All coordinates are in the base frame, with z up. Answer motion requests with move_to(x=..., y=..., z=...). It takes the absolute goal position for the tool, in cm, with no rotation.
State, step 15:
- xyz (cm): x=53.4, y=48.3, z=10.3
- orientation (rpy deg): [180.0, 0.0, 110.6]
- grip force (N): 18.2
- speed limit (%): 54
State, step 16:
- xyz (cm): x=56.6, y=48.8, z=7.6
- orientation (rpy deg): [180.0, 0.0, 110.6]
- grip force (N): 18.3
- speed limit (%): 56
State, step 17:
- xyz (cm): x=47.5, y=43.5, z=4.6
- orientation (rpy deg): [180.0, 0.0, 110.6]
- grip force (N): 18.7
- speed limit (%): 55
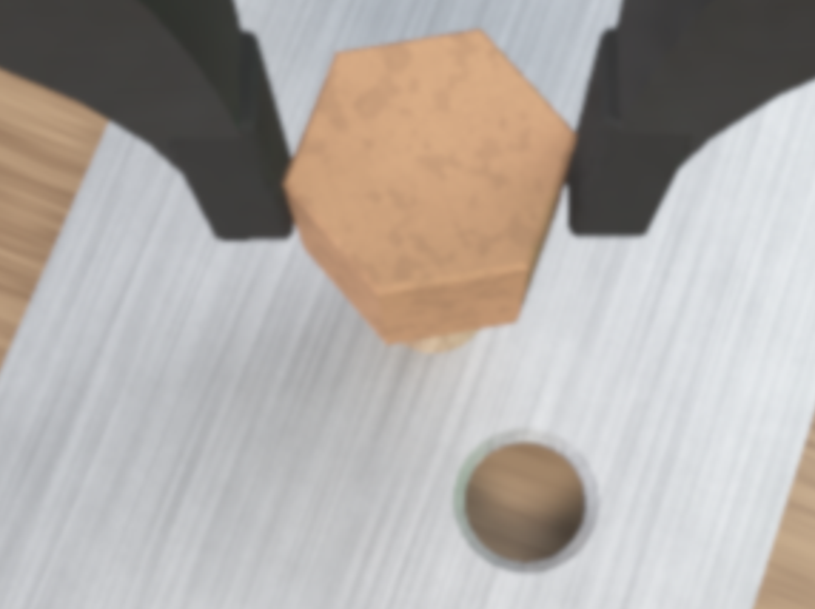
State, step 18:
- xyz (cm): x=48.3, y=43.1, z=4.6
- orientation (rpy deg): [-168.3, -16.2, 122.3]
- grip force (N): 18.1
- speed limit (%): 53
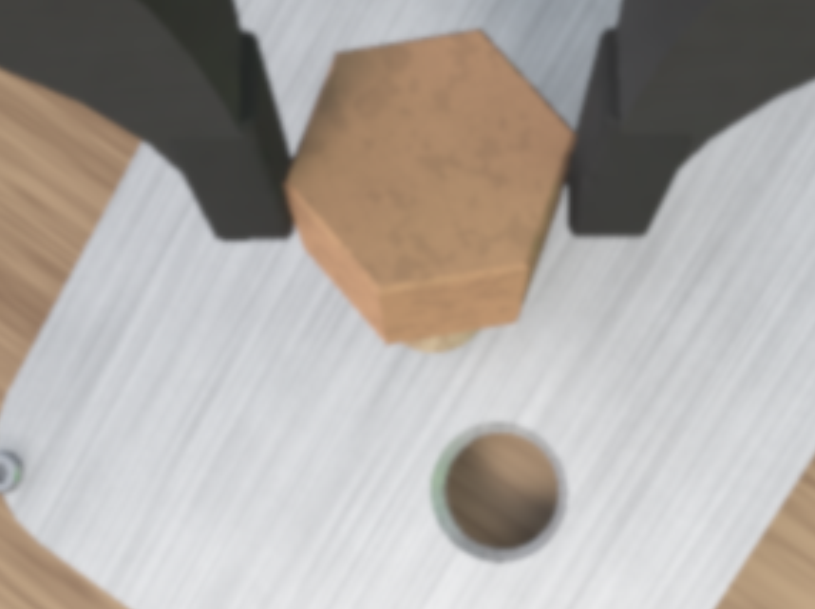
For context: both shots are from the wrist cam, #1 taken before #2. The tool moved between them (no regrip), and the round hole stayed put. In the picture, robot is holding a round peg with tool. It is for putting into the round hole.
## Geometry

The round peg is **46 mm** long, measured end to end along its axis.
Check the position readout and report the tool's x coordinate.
48.3 cm
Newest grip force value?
18.1 N
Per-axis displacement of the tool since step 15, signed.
x=-5.1, y=-5.2, z=-5.7
